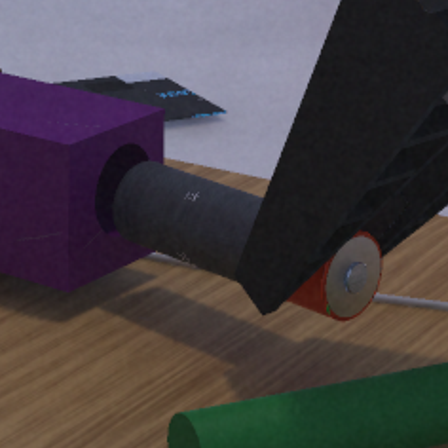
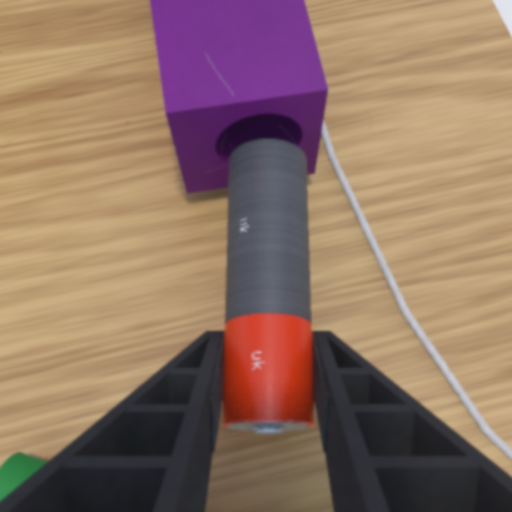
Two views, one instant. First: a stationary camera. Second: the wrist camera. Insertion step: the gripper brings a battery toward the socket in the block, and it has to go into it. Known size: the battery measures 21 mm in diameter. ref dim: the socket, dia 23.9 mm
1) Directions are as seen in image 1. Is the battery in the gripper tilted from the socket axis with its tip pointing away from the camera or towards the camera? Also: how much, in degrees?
Away, 9 deg
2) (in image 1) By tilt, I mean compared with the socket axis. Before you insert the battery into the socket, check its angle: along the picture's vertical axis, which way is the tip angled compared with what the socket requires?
Up
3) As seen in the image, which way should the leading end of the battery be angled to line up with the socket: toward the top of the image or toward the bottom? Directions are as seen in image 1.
bottom
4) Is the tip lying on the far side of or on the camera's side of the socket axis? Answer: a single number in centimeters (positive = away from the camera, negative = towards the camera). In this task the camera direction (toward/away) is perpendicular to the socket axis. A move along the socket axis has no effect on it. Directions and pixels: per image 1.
0.2
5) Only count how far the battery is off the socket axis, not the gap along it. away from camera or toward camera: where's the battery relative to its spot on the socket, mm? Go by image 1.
away from camera, 2 mm
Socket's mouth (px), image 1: [123, 189]
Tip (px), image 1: [142, 201]
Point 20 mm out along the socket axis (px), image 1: [188, 206]
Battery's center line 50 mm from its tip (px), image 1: [288, 253]
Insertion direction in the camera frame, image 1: [-0.79, -0.13, 0.60]
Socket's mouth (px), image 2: [259, 142]
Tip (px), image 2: [267, 161]
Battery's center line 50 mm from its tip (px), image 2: [268, 340]
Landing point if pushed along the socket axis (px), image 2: [265, 146]
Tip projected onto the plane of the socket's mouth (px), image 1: [127, 197]
